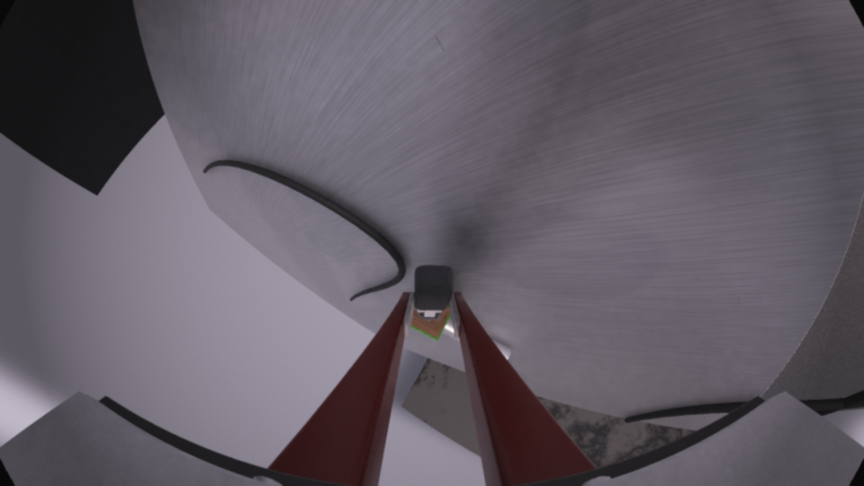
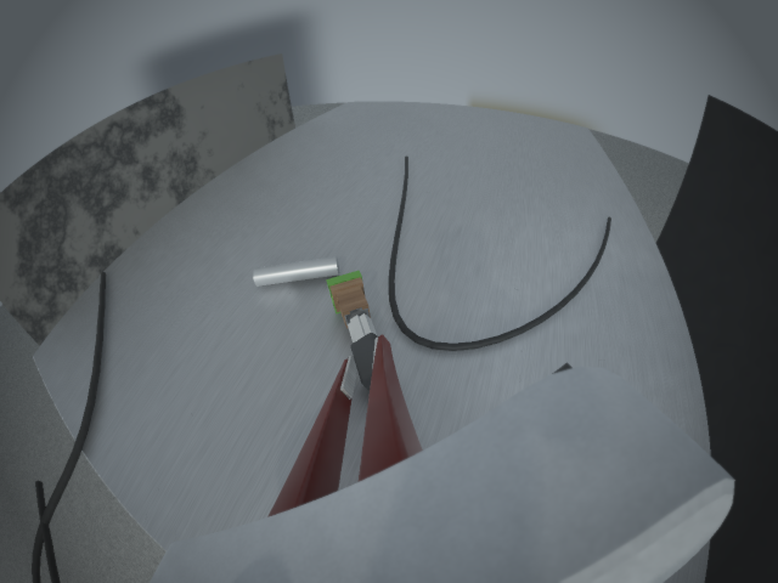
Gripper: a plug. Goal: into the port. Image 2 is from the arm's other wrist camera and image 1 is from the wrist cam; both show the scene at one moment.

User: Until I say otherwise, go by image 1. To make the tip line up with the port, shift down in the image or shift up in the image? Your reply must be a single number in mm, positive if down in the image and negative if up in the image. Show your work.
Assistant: Tip at (429, 306), port at (429, 308)
Gap along the axis ≈ 3.4 mm
Pushed straight in, it lands at (429, 307)
Its miss has a component of 0.1 px up in the image
Scale that way ≈ 1.88 px/mm
Offset = 0.1 / 1.88 = 0.1 mm
Answer: 0.1
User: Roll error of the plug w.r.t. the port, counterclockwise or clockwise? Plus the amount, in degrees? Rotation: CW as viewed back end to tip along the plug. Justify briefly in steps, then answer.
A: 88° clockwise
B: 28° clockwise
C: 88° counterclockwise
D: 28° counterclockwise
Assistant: Across its tip, its midline runs from (417, 306) to (441, 306)
Matched to the port, that would run from (419, 300) to (439, 311)
So it's rolled about 28° counterclockwise
Answer: D
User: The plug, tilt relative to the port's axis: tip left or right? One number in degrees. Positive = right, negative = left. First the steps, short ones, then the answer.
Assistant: Tip at (429, 306)
30 mm back along its center line: (432, 287)
If it were straight, that would be at (428, 287)
The difference has a component of 3.9 px right
At about 2.46 px/mm, that's 3.9 / 2.46 = 1.6 mm
Its back end leans asin(1.6 / 30) = 3° that way, so its tip points left
Answer: -3
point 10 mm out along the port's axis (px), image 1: (429, 302)
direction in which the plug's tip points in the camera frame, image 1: [-0.05, 0.45, 0.89]
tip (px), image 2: (359, 321)
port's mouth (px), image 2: (357, 316)
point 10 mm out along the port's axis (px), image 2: (362, 330)
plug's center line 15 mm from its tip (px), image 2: (366, 342)
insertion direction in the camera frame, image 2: [-0.35, -0.65, 0.67]
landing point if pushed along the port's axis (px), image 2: (357, 316)
